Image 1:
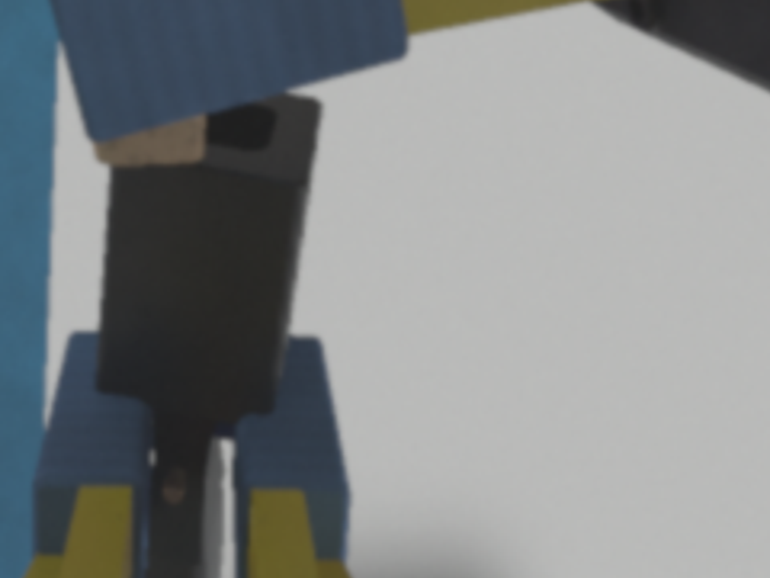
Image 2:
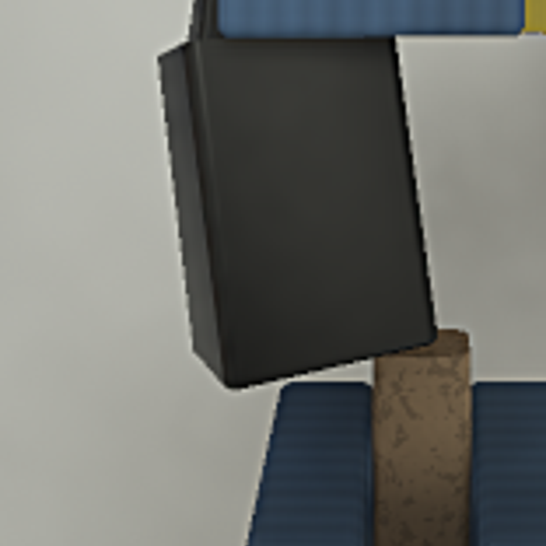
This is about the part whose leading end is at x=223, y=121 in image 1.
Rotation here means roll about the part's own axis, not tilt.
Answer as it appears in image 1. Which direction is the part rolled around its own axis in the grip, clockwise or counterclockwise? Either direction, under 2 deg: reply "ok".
clockwise
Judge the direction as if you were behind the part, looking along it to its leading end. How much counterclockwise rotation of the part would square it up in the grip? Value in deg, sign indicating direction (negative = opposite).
-10
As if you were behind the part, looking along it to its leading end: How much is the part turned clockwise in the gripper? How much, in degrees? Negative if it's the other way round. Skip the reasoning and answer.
-10
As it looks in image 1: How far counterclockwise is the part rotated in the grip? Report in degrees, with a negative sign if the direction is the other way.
-10
